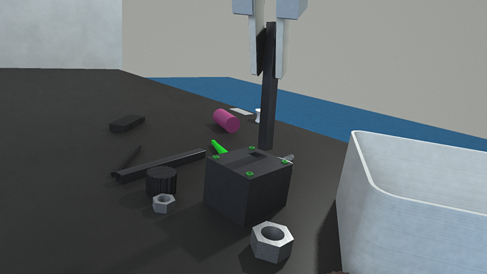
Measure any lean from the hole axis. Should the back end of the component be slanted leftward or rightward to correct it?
It should be slanted rightward.

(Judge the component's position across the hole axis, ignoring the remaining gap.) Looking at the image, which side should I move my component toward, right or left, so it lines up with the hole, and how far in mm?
Left, 7.2 mm

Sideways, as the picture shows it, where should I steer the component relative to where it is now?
Further left

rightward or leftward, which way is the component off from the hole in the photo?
rightward

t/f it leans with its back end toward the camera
false
